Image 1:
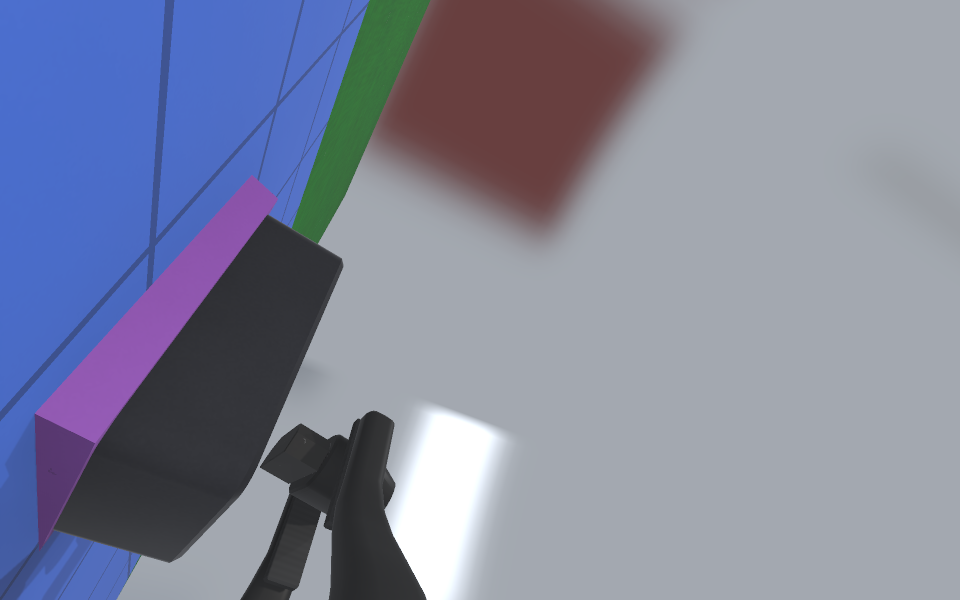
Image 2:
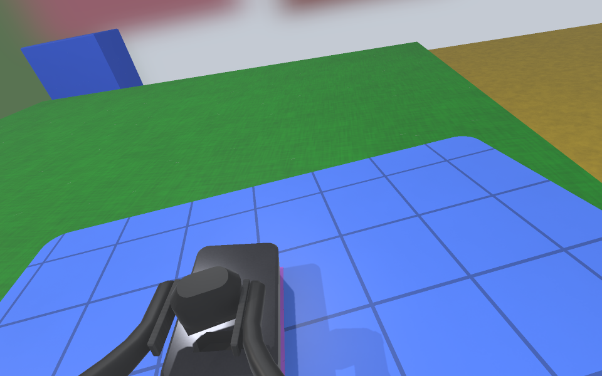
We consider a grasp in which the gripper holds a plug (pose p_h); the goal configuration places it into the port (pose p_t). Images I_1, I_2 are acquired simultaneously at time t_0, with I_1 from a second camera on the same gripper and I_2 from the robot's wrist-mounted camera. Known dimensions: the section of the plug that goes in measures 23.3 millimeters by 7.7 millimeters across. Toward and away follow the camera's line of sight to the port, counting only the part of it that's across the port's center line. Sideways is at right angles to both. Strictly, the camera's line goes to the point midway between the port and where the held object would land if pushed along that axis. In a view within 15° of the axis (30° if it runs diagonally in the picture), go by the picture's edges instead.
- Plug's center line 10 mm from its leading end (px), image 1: (317, 466)
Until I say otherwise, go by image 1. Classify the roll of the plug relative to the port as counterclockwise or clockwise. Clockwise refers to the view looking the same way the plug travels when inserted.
Counterclockwise
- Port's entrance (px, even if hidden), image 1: (236, 467)
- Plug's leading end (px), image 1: (280, 444)
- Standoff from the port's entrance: 6 mm
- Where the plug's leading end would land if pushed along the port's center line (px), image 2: (219, 325)
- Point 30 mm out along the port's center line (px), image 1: (356, 512)
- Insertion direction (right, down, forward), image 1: [-0.78, -0.50, -0.38]
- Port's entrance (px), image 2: (225, 340)
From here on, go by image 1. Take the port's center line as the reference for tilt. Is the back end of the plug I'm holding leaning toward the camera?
Yes.
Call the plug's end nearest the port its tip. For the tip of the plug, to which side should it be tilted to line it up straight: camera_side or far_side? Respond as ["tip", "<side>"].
["tip", "camera_side"]
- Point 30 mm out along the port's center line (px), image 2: (213, 292)
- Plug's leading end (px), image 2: (216, 316)
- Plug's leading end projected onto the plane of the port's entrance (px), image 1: (254, 433)
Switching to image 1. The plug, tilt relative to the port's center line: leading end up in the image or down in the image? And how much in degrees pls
Up, 7.9°
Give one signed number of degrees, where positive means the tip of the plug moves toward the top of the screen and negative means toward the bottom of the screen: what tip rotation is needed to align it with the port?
-7.9
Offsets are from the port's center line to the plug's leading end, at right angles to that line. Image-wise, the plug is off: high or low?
High
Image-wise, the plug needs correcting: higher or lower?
Lower
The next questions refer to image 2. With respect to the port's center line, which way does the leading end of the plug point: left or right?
Right
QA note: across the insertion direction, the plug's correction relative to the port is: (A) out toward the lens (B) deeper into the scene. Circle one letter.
A
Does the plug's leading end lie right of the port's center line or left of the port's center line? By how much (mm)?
Left, 1 mm
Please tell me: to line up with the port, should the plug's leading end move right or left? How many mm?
Right, 1 mm
